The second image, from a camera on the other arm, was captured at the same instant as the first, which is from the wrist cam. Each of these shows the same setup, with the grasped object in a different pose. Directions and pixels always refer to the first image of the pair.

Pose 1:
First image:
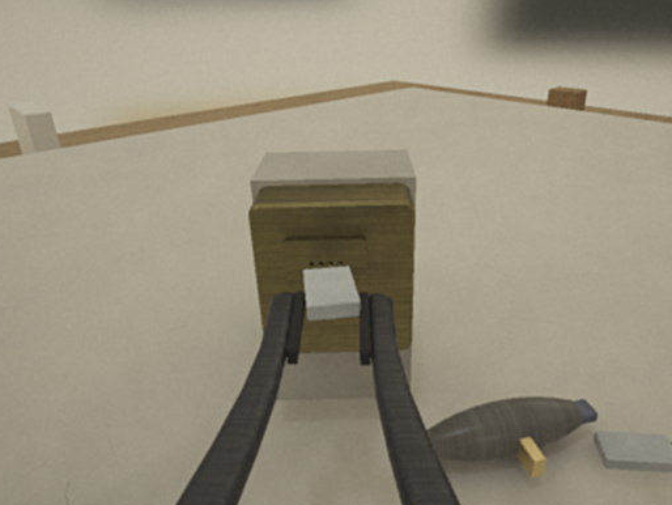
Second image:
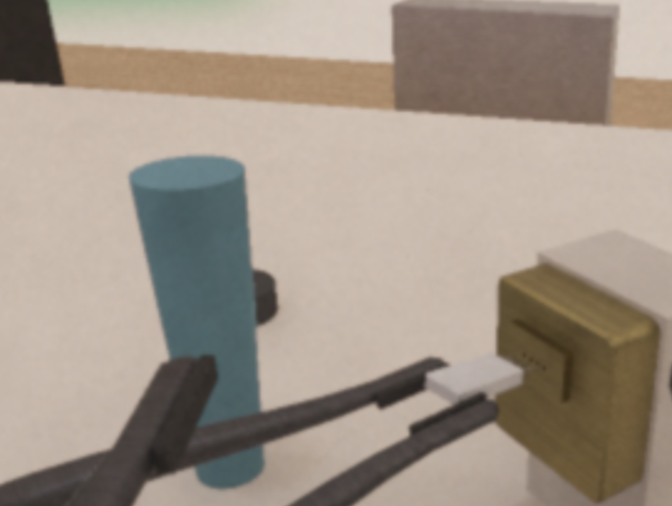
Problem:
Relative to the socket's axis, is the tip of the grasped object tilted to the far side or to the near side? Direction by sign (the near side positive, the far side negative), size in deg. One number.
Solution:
-8
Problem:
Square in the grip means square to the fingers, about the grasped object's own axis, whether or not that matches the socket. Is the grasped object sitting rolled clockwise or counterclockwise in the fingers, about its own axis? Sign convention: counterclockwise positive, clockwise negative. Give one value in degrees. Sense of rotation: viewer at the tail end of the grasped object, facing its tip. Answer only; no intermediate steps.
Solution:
3
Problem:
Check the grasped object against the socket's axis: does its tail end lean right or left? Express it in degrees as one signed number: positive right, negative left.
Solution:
6
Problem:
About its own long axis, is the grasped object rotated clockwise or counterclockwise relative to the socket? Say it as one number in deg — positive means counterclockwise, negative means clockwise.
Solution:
0
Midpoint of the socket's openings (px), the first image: (325, 264)
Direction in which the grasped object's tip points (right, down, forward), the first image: [-0.13, -0.33, 0.94]

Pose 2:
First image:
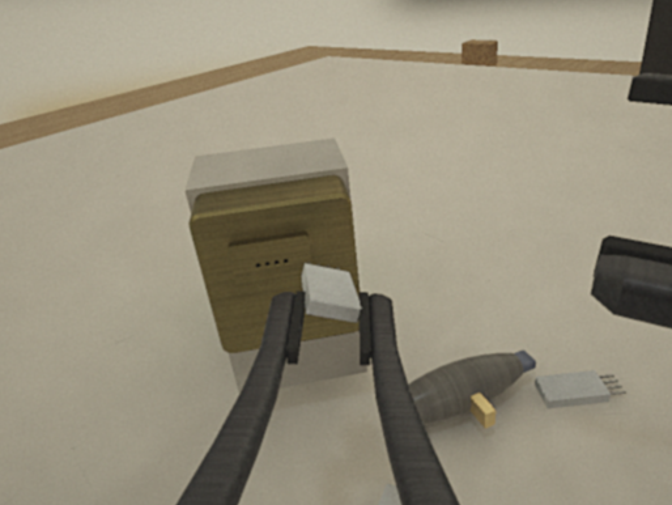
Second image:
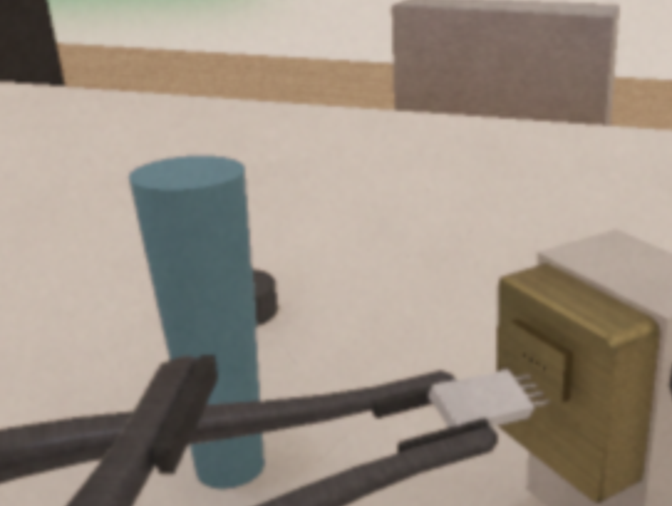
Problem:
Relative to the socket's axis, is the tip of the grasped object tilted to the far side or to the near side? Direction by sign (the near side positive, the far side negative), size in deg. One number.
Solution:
-9
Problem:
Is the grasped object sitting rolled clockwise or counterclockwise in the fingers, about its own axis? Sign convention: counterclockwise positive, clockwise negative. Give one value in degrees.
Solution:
-14
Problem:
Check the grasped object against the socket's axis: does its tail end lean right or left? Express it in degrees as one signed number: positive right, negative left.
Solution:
0
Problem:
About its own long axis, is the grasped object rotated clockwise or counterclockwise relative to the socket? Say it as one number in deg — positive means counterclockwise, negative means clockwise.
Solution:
-21
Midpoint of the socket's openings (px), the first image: (272, 263)
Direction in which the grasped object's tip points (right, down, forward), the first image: [-0.15, -0.33, 0.93]
